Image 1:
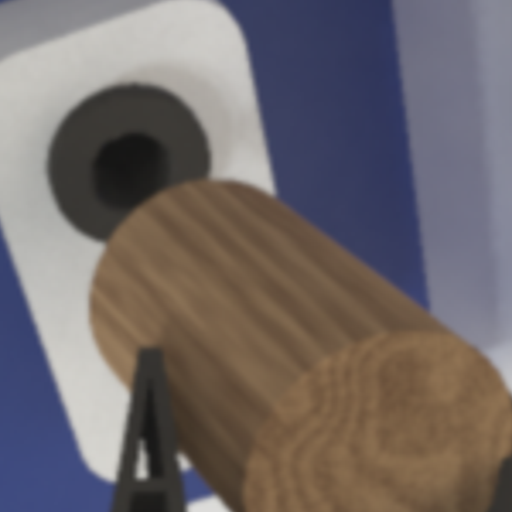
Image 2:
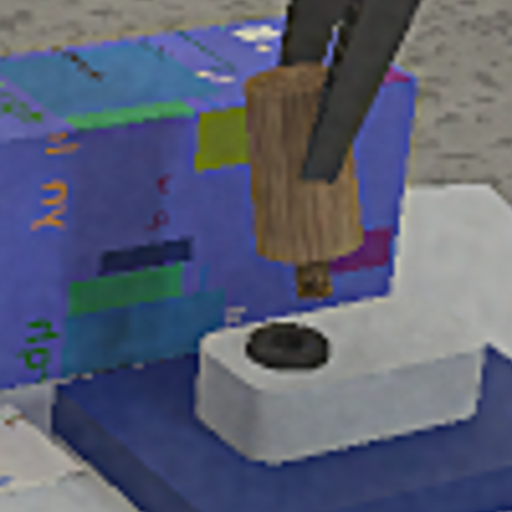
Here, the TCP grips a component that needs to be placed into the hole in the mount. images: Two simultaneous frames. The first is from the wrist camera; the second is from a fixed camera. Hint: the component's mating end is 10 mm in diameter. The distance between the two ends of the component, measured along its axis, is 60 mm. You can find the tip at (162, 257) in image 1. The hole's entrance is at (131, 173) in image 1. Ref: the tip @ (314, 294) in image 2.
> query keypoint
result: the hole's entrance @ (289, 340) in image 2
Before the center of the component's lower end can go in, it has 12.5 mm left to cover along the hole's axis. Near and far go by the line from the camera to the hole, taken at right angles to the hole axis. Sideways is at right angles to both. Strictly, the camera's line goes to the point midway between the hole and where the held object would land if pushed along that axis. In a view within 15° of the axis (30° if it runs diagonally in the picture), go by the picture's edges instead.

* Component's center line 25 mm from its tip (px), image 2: (306, 206)
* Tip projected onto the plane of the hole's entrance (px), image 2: (309, 335)
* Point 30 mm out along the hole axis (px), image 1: (180, 280)
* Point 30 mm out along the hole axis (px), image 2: (300, 238)
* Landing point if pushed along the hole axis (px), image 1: (143, 215)
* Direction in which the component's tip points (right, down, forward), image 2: [0.16, 0.90, 0.41]
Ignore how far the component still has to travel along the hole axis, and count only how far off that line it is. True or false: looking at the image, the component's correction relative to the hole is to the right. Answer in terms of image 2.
False
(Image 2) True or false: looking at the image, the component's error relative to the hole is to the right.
True
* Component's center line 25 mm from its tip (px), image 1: (234, 325)
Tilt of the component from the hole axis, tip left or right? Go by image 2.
Right
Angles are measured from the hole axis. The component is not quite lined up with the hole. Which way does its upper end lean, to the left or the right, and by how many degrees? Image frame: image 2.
To the left, 11°
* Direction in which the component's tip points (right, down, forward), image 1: [-0.21, -0.44, 0.87]
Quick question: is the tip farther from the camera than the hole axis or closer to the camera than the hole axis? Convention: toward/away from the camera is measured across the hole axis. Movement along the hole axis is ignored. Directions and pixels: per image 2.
Farther
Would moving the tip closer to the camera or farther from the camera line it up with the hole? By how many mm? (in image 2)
4.0 mm closer
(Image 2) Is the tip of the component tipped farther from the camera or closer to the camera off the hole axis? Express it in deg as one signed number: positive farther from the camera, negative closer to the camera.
-3
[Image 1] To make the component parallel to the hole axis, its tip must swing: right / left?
Right
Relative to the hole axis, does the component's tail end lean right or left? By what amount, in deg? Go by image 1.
10° right
